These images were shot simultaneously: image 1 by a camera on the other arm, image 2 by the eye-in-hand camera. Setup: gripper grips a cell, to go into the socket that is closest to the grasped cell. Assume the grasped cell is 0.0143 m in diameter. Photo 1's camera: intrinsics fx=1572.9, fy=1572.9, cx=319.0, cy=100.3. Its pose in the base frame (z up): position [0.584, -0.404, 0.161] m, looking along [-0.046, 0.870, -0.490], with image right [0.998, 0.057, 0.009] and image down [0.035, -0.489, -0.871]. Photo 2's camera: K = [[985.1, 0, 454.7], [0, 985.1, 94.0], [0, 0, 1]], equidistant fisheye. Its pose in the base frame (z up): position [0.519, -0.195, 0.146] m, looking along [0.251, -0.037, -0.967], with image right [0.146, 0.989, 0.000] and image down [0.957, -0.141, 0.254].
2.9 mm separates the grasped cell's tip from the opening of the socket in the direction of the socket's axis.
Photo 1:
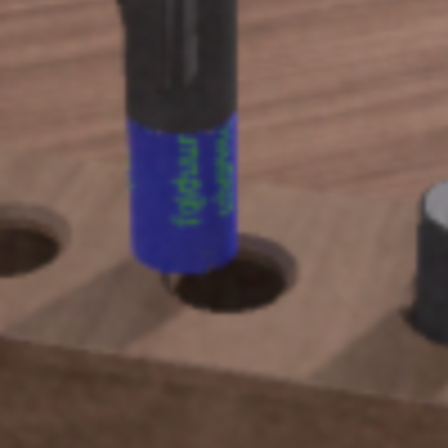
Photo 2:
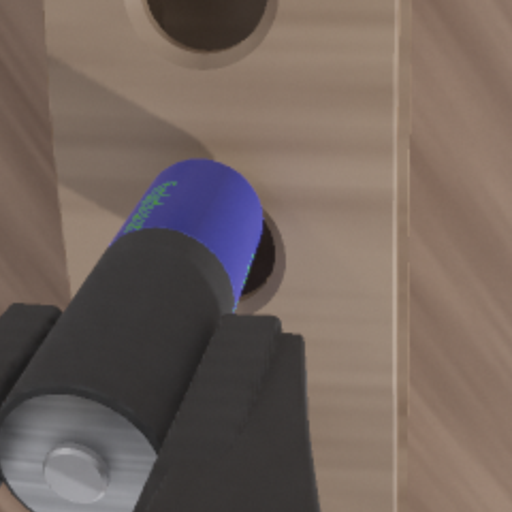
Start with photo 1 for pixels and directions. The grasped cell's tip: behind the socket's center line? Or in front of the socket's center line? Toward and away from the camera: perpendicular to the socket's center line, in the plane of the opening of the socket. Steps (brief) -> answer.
Photo 1: tip at (184, 247), socket at (229, 271)
Photo 2: tip at (203, 215), socket at (211, 254)
Let g be the gap along the axis, d the offset away from photo 1's camera, and s the offset to the right in photo 1
s ≈ -6.0 mm
In photo 1 it looks 3.4 mm out along the axis: 0.81 g + 0.58 d + 0.01 s = 3.4
In photo 2 it looks -3.5 mm out along the axis: 0.47 g - 0.66 d + 0.59 s = -3.5
Solving: g = 2.9 mm, d = 2.0 mm
Answer: behind
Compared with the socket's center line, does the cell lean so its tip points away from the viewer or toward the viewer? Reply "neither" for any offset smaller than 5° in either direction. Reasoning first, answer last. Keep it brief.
If it were straight, the cell would be seen about 55° from end-on
It's seen about 58° from end-on
Its tail end leans 58 - 55 = 3° away from the viewer, so its tip points toward the viewer
Answer: neither
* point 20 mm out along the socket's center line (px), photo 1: (226, 143)
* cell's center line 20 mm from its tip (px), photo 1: (181, 115)
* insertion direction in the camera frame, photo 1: [-0.01, 0.87, 0.49]
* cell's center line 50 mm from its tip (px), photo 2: (78, 468)
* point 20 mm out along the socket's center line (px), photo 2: (169, 331)
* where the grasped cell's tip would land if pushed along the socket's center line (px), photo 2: (209, 206)
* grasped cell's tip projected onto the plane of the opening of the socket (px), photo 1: (185, 264)
